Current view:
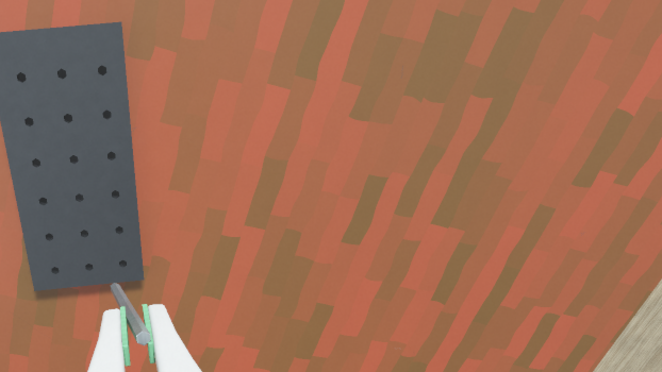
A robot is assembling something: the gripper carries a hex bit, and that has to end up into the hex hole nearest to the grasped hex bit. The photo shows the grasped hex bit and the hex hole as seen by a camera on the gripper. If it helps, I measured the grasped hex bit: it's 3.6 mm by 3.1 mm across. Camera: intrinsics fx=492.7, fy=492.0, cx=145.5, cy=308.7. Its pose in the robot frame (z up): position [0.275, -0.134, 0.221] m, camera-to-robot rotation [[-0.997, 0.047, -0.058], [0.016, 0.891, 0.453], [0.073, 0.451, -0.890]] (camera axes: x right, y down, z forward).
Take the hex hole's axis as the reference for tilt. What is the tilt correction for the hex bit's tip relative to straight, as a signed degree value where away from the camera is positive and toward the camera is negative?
-14°
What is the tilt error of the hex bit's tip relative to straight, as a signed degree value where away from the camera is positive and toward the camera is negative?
+14°
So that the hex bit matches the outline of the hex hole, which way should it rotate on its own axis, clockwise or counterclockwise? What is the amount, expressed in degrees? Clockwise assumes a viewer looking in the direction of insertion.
Can't tell exactly from this view: probably between 24° clockwise and 9° counterclockwise. I'd look again from closer, or from another side.
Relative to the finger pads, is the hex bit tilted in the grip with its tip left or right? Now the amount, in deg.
6° left
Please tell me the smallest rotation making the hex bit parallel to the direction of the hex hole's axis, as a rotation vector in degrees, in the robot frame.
[-14, 5, 0]
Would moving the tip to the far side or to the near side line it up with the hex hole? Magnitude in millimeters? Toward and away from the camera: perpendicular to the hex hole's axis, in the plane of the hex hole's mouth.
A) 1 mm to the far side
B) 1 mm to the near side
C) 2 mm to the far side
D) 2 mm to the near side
D
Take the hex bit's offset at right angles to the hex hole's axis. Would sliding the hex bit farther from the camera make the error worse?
Yes
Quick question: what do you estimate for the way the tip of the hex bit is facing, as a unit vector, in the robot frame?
[0.09, 0.23, -0.97]
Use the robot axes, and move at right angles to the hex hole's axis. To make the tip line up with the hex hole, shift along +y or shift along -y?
-y
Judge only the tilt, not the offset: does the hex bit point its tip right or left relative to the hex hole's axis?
Left
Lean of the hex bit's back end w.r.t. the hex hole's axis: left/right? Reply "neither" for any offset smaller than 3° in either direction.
Right
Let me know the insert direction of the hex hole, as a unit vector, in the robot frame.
[0.00, 0.00, -1.00]
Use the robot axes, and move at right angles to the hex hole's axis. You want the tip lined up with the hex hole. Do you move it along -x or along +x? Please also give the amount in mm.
3 mm -x
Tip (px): x=114, y=287
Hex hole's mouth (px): x=119, y=230
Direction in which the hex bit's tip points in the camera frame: [-0.16, -0.22, 0.96]
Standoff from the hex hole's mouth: 58 mm
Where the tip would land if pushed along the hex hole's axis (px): x=112, y=235
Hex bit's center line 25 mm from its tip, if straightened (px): x=116, y=321
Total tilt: 15°
